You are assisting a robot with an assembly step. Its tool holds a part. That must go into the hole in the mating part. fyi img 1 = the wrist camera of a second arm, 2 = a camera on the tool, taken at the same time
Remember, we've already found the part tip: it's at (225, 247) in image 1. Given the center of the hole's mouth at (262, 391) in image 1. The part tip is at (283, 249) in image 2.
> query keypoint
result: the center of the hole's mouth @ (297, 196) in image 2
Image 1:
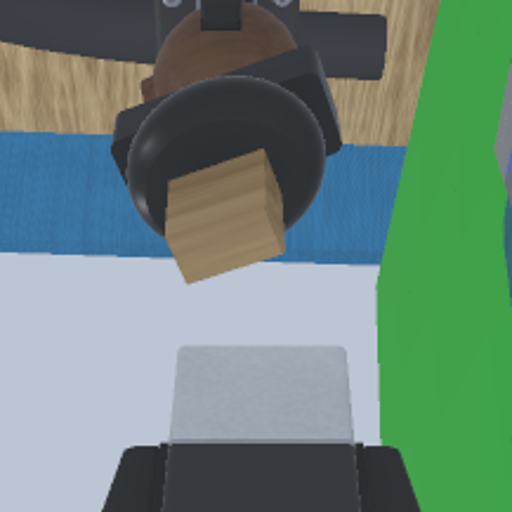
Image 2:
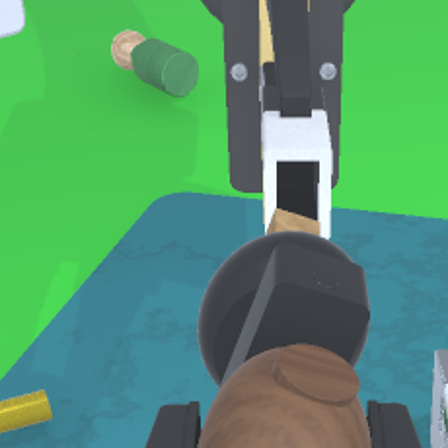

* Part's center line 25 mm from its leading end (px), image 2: (283, 326)
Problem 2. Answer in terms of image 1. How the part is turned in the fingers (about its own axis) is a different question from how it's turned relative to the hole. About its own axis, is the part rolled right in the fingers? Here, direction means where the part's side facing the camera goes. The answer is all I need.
No
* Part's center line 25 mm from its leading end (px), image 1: (226, 165)
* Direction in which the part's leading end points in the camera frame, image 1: [0.02, 0.67, -0.74]
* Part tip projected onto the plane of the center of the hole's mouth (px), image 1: (219, 366)
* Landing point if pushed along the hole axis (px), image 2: (279, 172)
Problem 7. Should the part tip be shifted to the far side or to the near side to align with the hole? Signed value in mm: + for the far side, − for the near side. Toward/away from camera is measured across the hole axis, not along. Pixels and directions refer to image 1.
4
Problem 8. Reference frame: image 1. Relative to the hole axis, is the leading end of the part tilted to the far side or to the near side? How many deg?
Far side, 1 deg
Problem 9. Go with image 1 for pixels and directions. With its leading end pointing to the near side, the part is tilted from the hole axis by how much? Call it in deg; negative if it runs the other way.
-1
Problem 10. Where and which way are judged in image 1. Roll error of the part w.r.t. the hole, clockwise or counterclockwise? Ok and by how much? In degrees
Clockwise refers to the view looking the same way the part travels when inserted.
Clockwise, 20 deg
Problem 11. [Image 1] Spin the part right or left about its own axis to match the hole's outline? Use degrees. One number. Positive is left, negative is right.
-20
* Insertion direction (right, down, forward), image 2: [-0.04, -0.65, 0.76]
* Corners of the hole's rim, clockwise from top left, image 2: (276, 160), (319, 160), (318, 229), (277, 230)
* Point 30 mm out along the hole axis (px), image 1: (262, 270)
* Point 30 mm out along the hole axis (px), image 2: (304, 274)
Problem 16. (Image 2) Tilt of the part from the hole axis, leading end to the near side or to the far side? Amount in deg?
Far side, 1 deg
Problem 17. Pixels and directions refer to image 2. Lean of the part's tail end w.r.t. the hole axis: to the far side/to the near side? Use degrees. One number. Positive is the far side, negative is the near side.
-1
